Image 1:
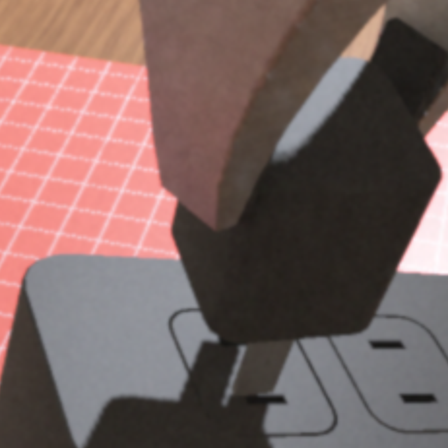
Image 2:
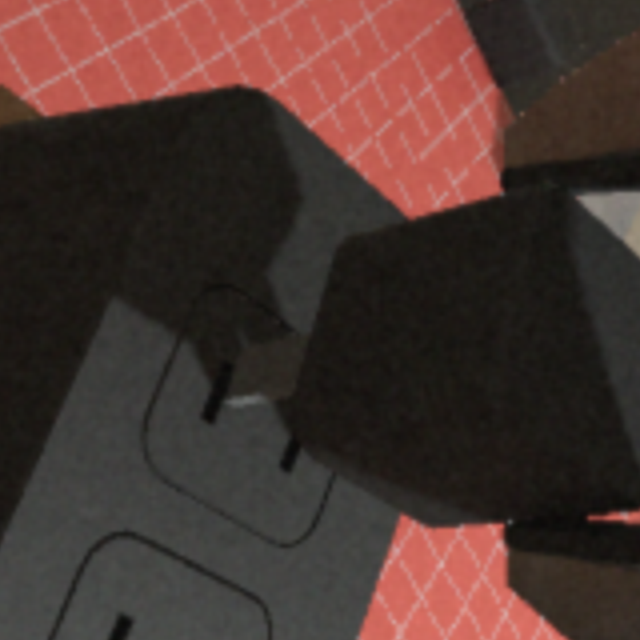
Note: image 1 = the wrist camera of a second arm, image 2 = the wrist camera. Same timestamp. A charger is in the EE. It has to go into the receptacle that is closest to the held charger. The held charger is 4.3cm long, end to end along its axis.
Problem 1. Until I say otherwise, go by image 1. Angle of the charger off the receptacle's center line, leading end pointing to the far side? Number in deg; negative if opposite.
8
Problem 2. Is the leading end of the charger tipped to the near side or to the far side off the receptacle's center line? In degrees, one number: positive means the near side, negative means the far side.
-8
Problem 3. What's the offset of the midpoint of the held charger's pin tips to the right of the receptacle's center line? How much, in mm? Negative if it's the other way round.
-2.5
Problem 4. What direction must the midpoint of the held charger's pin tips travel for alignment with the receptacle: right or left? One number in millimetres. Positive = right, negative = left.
2.5
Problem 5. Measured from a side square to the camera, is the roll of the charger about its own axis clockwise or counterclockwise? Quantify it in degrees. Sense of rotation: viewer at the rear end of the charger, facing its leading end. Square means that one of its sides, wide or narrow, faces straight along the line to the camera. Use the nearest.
Counterclockwise, 32°
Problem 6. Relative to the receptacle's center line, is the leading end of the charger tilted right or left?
Right
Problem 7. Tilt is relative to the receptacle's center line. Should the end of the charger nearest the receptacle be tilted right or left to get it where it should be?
left
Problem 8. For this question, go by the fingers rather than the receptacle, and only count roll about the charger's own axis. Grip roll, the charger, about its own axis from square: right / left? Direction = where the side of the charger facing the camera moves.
Left
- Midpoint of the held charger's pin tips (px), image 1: (239, 360)
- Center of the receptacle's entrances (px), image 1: (252, 370)
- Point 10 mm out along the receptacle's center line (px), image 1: (275, 320)
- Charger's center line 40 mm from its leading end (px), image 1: (317, 139)
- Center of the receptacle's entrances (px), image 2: (257, 418)
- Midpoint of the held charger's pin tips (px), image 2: (277, 403)
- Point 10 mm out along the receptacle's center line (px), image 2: (322, 422)
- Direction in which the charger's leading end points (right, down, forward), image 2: [-0.74, 0.16, 0.65]
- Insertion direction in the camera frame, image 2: [-0.76, 0.00, 0.65]
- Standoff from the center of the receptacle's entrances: 1.1 mm
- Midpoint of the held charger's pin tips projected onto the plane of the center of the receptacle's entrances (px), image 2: (271, 403)
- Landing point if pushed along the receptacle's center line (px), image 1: (236, 365)
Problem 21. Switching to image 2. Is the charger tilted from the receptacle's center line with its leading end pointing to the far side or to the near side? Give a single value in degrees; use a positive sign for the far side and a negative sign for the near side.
1
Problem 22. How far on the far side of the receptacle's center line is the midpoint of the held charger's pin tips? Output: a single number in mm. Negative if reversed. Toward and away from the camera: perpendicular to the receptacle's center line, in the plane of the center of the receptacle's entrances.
1.8
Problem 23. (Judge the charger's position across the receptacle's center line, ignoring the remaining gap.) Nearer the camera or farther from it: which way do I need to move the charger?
Nearer the camera.
